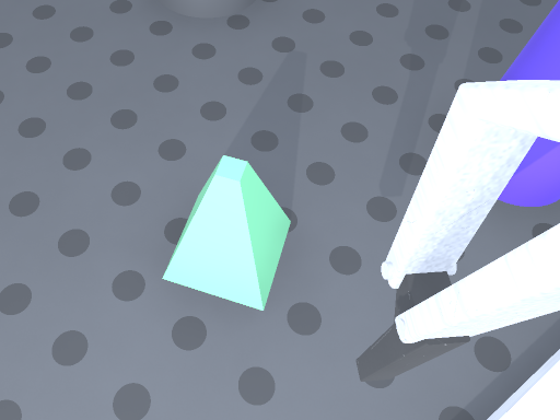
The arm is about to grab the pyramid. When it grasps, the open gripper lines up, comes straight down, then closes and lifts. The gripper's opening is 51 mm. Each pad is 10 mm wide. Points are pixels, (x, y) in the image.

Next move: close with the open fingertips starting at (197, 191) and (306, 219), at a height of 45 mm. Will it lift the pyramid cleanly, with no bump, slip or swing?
Yes
